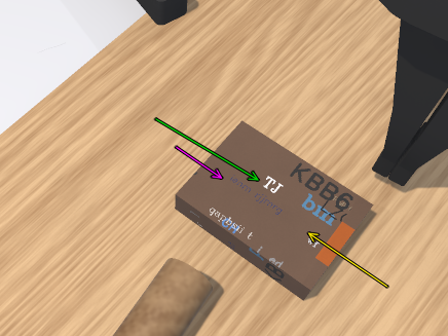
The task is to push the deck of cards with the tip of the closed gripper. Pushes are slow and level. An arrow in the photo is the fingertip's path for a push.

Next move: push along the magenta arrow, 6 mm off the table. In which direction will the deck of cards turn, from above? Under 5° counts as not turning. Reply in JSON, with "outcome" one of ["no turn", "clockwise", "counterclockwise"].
{"outcome": "no turn"}
